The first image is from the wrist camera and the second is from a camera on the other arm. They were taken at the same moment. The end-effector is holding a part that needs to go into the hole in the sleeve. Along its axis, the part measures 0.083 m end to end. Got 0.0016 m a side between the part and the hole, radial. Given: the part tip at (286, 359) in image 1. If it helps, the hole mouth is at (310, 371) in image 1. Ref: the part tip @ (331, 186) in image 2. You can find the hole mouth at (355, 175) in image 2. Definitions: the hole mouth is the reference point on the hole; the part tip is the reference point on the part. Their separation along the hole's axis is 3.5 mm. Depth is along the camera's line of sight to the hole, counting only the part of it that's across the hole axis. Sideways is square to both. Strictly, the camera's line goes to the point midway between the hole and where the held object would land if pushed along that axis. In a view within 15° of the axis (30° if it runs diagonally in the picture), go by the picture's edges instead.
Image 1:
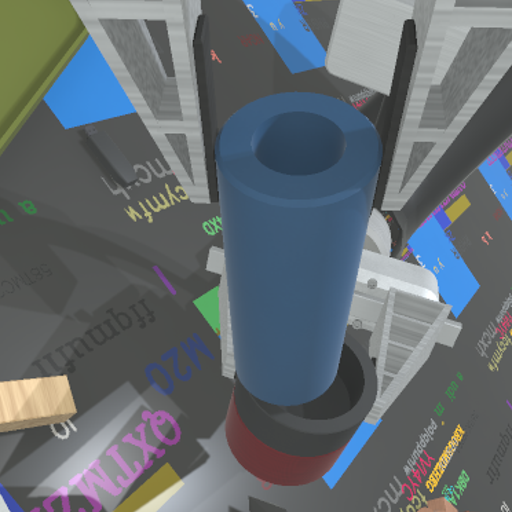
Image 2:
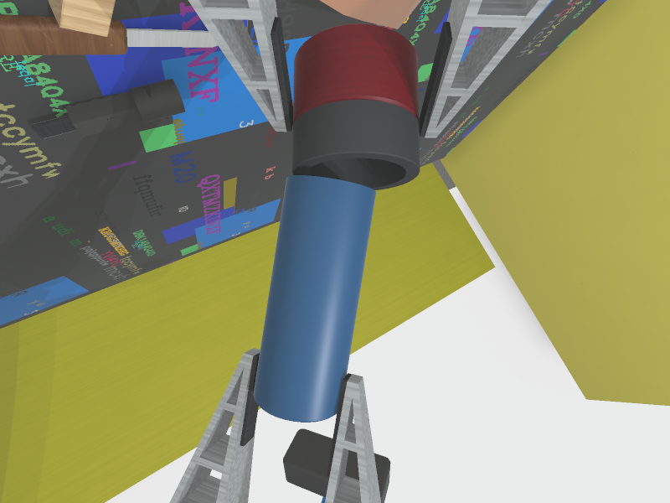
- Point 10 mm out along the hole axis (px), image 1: (318, 354)
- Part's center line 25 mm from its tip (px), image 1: (288, 314)
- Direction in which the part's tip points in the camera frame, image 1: [0.02, 0.47, 0.88]
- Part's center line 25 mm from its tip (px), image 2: (321, 251)
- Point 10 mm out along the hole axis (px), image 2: (355, 201)
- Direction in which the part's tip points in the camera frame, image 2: [0.16, -0.99, -0.03]
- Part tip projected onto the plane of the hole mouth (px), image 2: (331, 177)
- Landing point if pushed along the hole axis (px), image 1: (284, 365)
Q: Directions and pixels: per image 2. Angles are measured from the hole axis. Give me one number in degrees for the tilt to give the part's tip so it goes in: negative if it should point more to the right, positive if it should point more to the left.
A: +9°
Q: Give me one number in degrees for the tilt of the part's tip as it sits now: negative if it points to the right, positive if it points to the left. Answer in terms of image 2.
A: -9°
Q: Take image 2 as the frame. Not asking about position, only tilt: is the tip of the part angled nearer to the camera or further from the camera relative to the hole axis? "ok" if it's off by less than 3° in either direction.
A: Nearer
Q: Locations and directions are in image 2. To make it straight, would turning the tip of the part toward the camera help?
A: No
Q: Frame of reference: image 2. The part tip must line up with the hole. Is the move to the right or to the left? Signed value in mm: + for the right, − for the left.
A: 9.1
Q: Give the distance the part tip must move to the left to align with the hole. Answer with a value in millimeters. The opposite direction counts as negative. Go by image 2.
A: -9.1
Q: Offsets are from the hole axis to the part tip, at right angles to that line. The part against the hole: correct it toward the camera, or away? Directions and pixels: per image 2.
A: toward the camera
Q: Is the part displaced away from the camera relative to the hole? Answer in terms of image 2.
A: Yes
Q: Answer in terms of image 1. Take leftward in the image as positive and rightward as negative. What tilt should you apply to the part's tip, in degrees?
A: 9°
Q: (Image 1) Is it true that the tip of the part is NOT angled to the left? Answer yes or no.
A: yes
